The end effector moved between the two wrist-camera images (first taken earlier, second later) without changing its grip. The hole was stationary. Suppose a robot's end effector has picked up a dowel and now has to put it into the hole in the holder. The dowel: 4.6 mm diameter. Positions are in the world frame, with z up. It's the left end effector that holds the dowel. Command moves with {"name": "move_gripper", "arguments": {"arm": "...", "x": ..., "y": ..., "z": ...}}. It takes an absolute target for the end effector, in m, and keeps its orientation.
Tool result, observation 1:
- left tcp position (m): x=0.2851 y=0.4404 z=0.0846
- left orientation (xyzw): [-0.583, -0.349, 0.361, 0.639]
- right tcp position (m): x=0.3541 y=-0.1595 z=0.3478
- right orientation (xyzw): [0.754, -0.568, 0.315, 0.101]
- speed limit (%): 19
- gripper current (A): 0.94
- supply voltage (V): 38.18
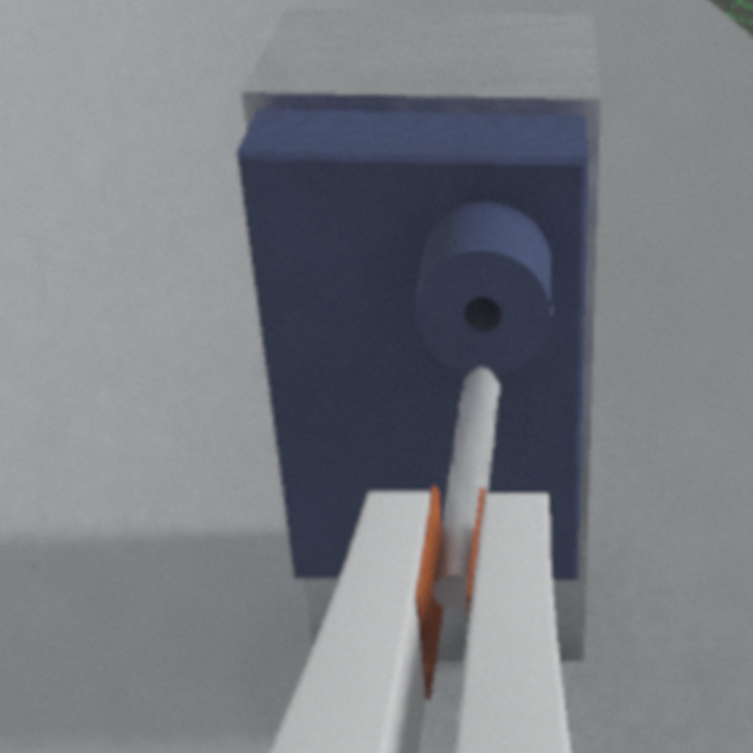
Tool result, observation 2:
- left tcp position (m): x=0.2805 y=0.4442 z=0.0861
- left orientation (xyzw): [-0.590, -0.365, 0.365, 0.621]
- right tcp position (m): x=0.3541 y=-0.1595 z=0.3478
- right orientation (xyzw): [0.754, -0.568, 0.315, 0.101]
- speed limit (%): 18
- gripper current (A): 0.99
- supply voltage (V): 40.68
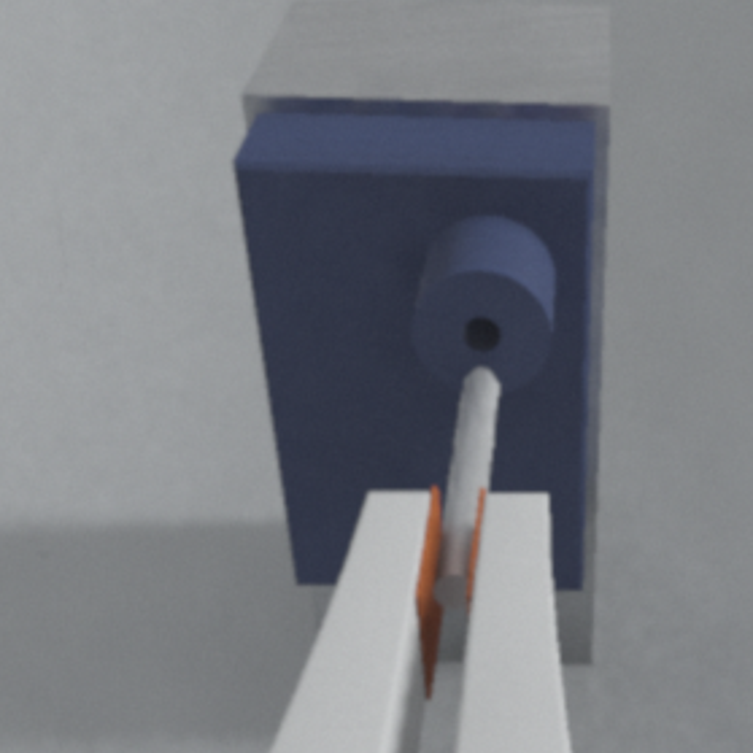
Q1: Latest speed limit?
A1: 18%
